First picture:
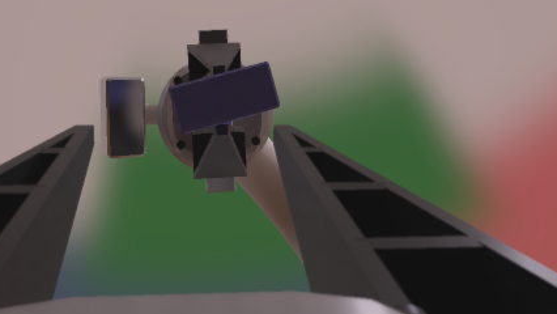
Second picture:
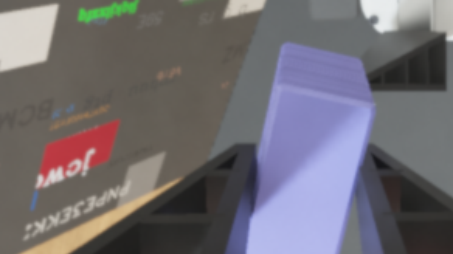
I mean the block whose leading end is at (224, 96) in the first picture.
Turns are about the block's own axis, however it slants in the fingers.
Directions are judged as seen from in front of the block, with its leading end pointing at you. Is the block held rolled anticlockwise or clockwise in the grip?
Anticlockwise

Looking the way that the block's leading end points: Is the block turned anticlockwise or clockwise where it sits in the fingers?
Clockwise

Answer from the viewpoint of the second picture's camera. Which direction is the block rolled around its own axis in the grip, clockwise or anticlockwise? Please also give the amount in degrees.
12 deg clockwise

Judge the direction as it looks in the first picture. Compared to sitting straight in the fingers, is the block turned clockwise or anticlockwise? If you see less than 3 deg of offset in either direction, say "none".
Anticlockwise
